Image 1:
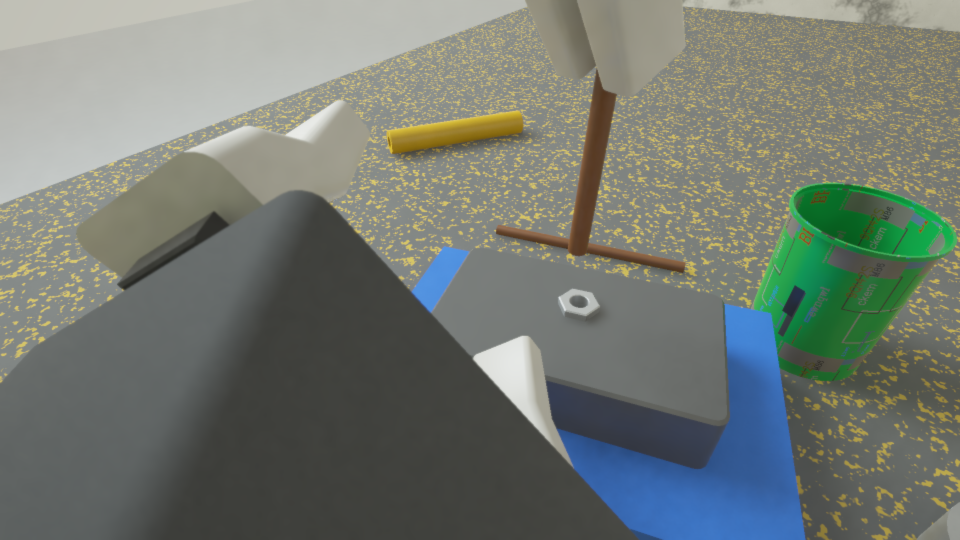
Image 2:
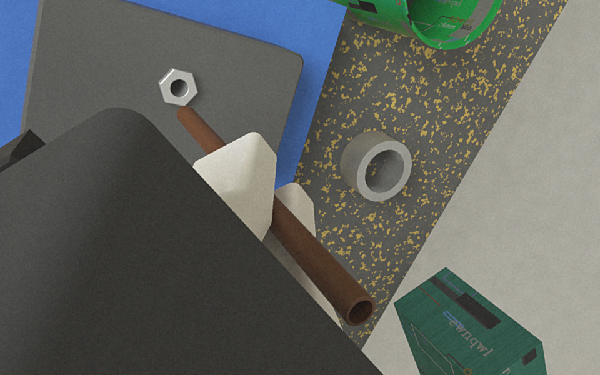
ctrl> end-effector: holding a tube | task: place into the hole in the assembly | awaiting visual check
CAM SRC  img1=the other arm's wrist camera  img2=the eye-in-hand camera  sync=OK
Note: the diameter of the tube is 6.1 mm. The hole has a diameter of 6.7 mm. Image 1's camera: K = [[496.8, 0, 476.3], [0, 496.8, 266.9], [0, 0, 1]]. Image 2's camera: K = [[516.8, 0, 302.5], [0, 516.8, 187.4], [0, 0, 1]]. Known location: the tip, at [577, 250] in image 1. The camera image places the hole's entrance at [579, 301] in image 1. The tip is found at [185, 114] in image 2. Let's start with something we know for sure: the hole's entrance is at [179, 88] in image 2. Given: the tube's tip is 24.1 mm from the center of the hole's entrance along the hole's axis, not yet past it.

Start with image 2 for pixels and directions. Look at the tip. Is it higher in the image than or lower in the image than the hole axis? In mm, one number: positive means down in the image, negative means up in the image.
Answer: +2.8
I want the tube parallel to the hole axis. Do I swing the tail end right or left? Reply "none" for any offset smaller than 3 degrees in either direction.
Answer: none
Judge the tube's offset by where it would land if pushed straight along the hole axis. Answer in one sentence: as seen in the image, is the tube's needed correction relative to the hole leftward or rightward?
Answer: Its needed correction is rightward.
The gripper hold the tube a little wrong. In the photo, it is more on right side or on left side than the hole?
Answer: Left side
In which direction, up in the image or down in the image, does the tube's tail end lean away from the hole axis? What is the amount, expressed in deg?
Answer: Down, 2 degrees
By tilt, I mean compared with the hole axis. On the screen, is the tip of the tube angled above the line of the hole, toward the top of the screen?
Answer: Yes
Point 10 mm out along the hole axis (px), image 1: [582, 279]
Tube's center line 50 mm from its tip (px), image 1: [604, 94]
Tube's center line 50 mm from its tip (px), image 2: [237, 172]
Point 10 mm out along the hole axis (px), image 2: [186, 94]
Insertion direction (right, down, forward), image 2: [-0.43, -0.38, 0.82]
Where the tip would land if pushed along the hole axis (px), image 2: [170, 96]
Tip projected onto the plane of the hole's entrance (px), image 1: [569, 306]
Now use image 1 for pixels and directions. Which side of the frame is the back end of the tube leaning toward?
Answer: Right
